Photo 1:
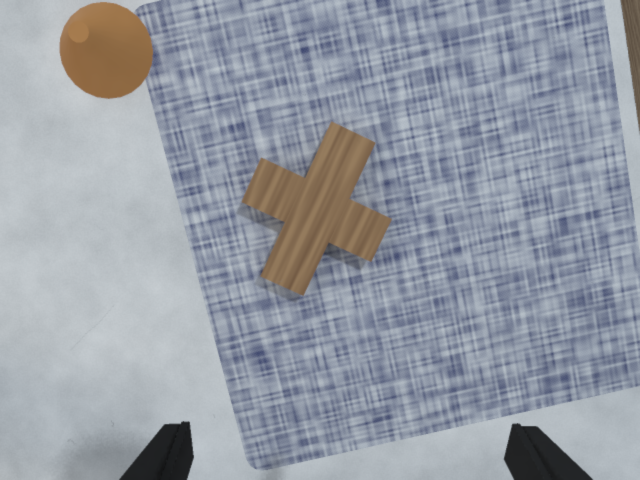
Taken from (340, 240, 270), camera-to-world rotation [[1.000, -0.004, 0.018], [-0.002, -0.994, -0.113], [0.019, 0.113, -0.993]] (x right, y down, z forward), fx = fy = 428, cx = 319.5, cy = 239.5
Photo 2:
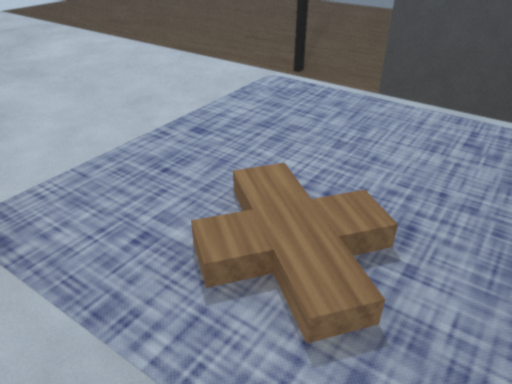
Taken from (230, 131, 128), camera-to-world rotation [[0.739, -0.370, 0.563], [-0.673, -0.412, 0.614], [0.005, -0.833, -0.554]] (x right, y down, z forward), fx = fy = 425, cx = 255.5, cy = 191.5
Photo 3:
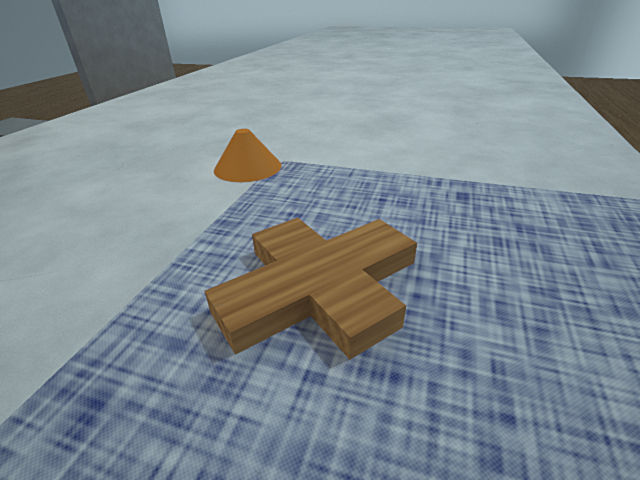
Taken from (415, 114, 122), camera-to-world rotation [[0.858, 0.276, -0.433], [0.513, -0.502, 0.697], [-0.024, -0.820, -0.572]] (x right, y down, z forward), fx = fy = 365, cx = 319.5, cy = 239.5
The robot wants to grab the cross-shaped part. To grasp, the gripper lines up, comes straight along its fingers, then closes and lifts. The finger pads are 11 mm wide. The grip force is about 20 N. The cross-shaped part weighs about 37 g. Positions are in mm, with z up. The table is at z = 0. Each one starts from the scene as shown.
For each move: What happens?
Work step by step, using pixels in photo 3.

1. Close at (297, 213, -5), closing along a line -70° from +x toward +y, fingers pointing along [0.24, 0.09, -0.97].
Open fingertips: (197, 336) and (254, 242)
Their height above the table: -5 mm
Way in: a finger hits the table at (180, 328).
Answer: A finger hits the table on the way in.

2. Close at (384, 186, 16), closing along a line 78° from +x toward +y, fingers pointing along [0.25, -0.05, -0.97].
Open fingertips: (276, 447) and (414, 305)
Their height above the table: 16 mm
Way in: clear.
Between the pads: nothing. They close 1 mm short of it.
Answer: The fingers miss it, and close on air.

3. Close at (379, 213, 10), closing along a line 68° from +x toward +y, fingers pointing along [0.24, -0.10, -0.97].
Open fingertips: (301, 367) and (434, 280)
Their height above the table: 10 mm
Way in: clear.
The fingers overlap it by 4 mm from their tips.
Width at the pads: 28 mm
Once gripped, the pads press on it head-on.
Weight: about 37 g
Center of mass: (319, 275)
The pads can hold that.
Answer: It's held firmly, and lifts cleanly.

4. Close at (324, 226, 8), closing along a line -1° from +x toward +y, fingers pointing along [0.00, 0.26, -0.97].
Open fingertips: (230, 242) and (350, 289)
Their height above the table: 8 mm
Way in: a finger hits the cross-shaped part at (344, 291).
Answer: A finger hits the cross-shaped part on the way in.

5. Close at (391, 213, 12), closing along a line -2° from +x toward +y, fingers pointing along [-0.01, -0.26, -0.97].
Open fingertips: (323, 293) and (505, 370)
Their height above the table: 12 mm
Way in: a finger hits the cross-shaped part at (329, 284).
Answer: A finger hits the cross-shaped part on the way in.

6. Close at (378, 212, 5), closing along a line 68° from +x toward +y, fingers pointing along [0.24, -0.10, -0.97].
Open fingertips: (298, 378) and (429, 290)
Their height above the table: 5 mm
Way in: clear.
The fingers overlap it by 10 mm from their tips.
Width at the pads: 29 mm
Once gripped, the pads press on it head-on.
Weight: about 37 g
Center of mass: (319, 275)
The pads can hold that.
Answer: It's held firmly, and lifts cleanly.
